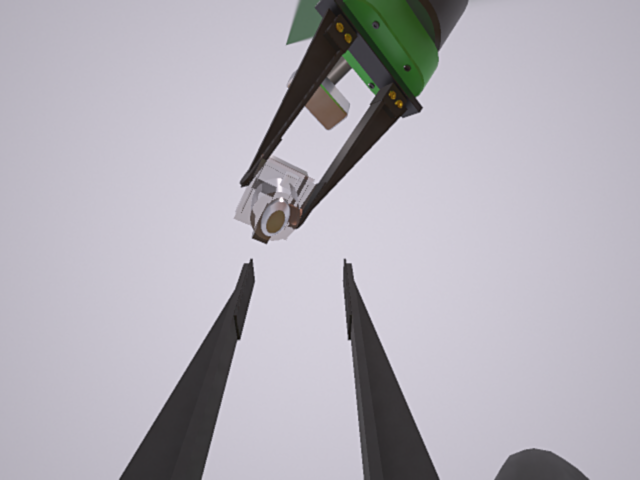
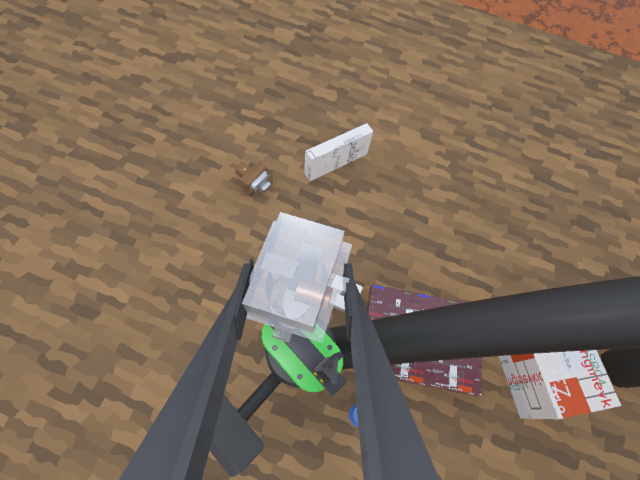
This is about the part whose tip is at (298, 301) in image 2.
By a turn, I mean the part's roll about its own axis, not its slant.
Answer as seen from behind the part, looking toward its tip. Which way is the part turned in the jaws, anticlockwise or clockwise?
clockwise

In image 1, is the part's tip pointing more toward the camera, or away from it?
toward

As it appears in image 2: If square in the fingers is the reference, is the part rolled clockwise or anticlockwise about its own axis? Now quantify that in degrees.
18° clockwise

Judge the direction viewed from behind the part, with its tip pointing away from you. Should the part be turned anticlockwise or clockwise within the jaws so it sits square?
anticlockwise

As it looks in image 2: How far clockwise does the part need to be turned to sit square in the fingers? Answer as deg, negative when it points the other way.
-18
